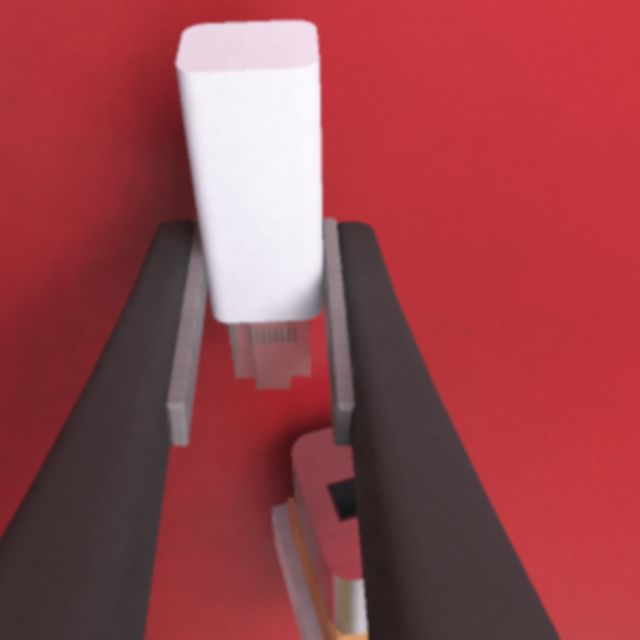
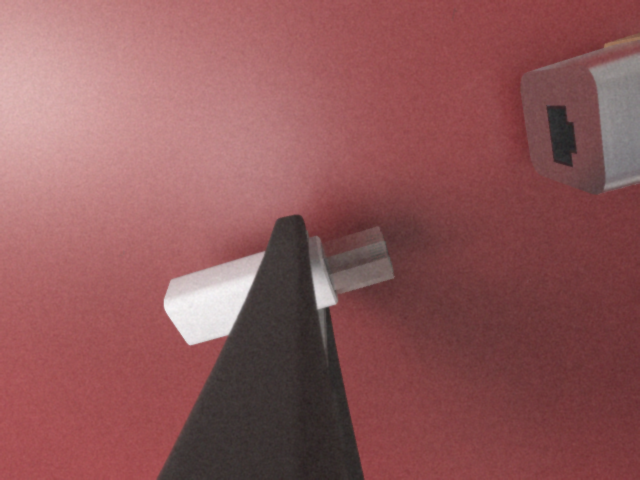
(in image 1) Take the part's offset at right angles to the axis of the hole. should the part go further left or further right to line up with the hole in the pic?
further right
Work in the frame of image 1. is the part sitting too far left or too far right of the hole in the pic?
too far left
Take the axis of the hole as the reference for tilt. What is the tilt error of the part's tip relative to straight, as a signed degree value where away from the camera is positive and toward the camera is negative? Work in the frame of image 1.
+2°
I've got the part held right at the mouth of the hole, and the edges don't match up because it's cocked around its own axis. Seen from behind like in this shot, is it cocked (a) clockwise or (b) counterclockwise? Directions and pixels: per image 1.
a
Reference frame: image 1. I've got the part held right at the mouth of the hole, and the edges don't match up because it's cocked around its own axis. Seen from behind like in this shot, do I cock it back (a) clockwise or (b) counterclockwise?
b
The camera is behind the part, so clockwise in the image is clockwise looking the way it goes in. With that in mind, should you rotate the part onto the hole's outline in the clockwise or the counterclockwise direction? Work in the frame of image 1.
Rotate it in the counterclockwise direction.
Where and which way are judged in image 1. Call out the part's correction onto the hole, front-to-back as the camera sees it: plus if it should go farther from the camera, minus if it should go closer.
+4.3 mm
